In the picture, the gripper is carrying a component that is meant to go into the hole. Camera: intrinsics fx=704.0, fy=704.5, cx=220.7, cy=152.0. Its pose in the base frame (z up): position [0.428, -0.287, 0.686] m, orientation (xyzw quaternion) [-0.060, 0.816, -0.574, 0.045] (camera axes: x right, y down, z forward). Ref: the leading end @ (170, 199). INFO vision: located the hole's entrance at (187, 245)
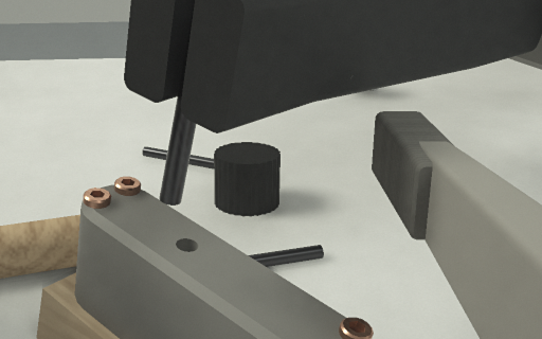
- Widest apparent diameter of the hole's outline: 23 px
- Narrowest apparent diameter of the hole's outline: 13 px
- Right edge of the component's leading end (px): (181, 201)
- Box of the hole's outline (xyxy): [175, 238, 198, 251]
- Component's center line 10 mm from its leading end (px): (179, 150)
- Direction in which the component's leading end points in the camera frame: [-0.19, 0.89, 0.41]
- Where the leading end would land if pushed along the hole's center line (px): (160, 267)
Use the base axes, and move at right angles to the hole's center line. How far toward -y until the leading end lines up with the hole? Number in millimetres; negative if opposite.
9.2
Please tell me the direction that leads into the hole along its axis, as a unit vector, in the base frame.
[0.17, -0.11, -0.98]
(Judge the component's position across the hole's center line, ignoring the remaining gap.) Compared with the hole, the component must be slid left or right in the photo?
Right
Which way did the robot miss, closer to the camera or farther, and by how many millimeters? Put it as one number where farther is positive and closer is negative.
-8.7 mm
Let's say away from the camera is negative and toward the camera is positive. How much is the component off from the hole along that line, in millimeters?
+8.7 mm
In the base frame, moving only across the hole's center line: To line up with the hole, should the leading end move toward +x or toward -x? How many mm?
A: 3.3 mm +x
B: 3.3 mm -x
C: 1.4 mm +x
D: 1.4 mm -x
B
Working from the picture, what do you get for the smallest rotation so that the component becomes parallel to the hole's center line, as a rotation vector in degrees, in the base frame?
[-3, 2, -1]
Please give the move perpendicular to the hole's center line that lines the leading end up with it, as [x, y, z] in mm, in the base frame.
[-3.3, -9.2, 0.4]
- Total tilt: 4 deg
